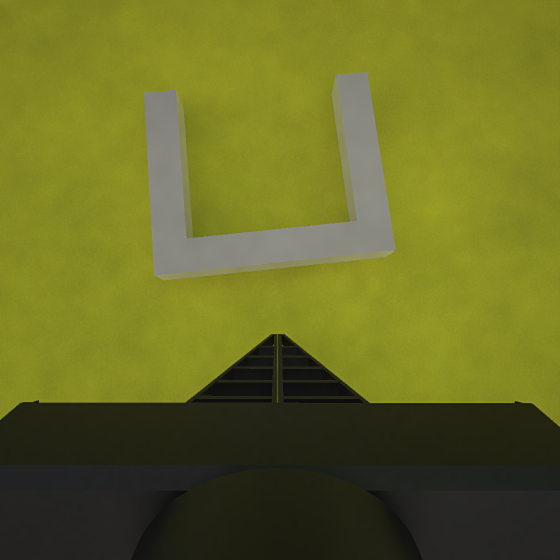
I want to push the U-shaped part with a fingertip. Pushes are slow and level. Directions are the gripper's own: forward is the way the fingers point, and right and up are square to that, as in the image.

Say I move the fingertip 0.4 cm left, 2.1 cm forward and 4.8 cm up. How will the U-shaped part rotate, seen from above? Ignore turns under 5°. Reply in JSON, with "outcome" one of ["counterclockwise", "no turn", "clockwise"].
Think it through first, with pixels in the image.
The push goes from [277, 338] to [269, 231].
In the image, it goes mostly up.
The center of mass is at [268, 197].
The push's line passes through the center of mass.
Pushing up, through the center of mass, slides it with almost no turn.
Answer: {"outcome": "no turn"}
